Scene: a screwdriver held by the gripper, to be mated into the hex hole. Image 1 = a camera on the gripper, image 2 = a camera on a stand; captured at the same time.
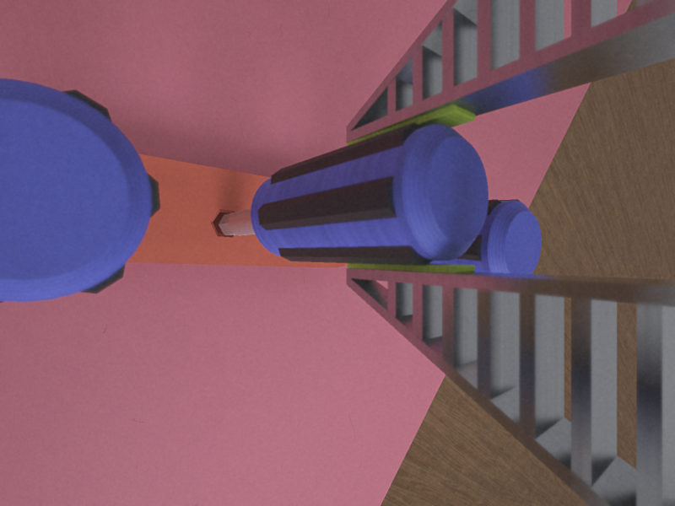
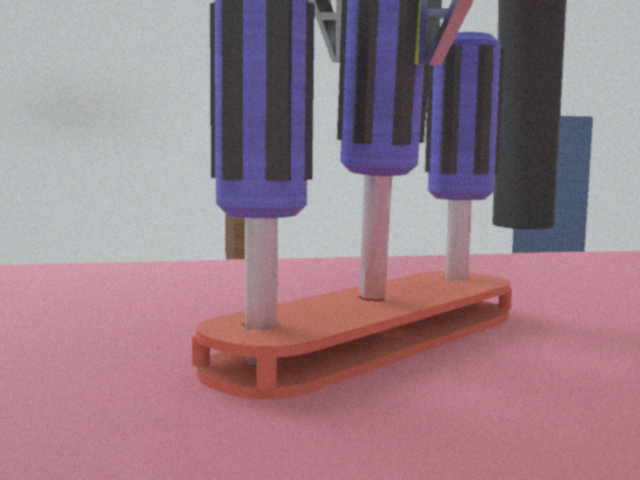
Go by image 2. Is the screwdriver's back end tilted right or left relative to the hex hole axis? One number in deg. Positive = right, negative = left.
2
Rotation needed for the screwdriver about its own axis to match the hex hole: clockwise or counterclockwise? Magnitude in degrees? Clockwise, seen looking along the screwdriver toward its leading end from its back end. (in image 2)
clockwise, 2 deg
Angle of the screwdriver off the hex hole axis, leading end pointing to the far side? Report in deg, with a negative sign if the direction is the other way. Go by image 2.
6
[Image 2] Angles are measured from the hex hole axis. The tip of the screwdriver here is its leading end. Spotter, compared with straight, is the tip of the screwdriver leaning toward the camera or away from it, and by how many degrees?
Away from the camera, 6°
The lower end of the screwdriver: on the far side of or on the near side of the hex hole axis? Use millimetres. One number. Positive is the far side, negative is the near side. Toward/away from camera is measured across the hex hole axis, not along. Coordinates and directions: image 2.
-0.5
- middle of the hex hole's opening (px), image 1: (226, 223)
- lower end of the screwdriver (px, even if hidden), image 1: (229, 225)
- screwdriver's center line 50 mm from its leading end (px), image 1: (297, 215)
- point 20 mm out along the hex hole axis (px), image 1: (244, 224)
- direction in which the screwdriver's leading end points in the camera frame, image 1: [-0.63, 0.00, 0.77]
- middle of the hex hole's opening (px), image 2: (375, 297)
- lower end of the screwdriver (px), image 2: (372, 296)
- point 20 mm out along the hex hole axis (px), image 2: (376, 239)
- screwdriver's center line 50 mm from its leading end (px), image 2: (379, 148)
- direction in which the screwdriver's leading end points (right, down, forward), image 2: [-0.03, 0.97, 0.23]
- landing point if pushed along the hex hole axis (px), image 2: (371, 298)
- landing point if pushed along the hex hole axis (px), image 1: (228, 225)
